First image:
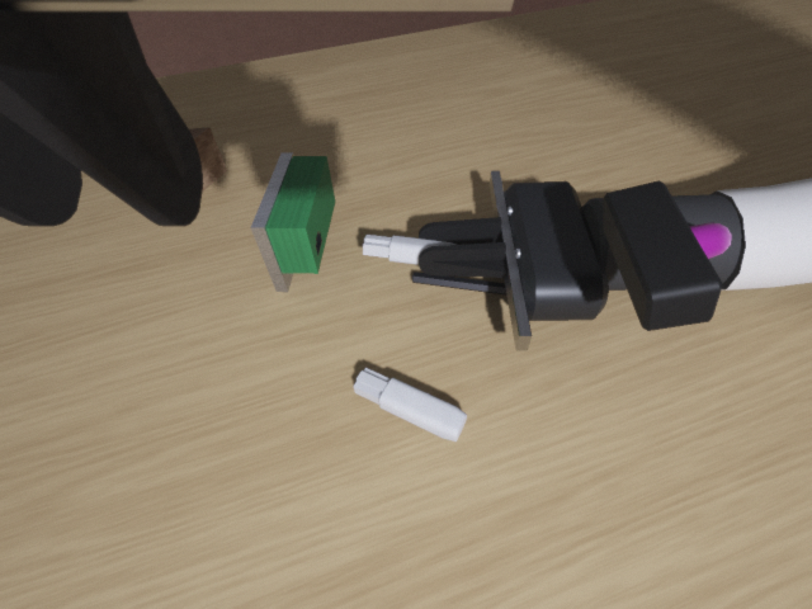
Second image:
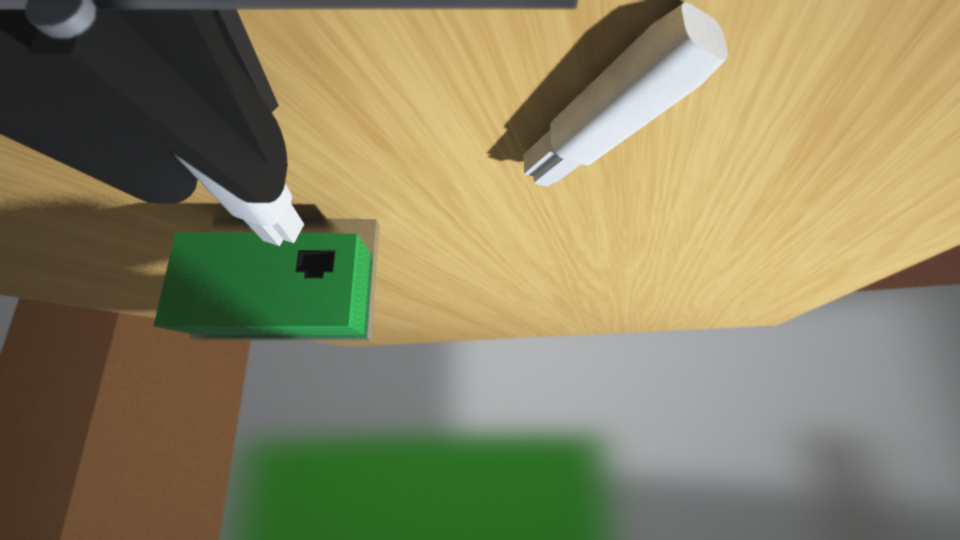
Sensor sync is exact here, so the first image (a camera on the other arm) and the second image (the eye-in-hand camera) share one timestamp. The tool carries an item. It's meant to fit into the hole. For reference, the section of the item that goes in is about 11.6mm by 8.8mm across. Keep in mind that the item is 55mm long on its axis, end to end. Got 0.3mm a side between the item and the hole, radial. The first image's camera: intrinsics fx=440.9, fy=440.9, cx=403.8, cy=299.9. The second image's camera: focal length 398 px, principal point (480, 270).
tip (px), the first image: (365, 244)
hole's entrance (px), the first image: (318, 243)
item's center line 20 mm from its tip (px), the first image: (399, 249)
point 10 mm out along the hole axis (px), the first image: (336, 243)
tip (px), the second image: (280, 227)
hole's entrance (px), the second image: (315, 261)
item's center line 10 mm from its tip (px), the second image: (268, 211)
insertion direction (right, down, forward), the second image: [-0.03, 0.29, 0.96]
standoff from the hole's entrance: 26.6 mm
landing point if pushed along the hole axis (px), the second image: (313, 256)
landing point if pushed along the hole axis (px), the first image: (319, 244)

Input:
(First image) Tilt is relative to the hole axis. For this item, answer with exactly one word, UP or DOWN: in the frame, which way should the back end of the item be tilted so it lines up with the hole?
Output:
UP

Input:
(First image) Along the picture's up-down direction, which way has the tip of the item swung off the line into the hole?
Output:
Upward

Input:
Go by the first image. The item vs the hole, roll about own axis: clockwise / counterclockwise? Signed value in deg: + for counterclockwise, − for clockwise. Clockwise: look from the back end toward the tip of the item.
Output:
-17

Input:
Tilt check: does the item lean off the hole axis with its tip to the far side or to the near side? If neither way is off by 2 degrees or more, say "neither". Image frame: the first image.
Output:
neither

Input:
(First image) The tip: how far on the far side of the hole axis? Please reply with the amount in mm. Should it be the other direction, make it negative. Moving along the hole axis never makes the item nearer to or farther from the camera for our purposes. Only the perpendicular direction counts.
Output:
1.9

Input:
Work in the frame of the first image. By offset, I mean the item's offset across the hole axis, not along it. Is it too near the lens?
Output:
No

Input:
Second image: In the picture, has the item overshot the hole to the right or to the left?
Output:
It has overshot to the left.

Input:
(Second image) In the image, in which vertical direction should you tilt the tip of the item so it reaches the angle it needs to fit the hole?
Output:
Up

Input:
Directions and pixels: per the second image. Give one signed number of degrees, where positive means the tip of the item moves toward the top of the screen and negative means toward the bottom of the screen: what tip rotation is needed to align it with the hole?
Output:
4
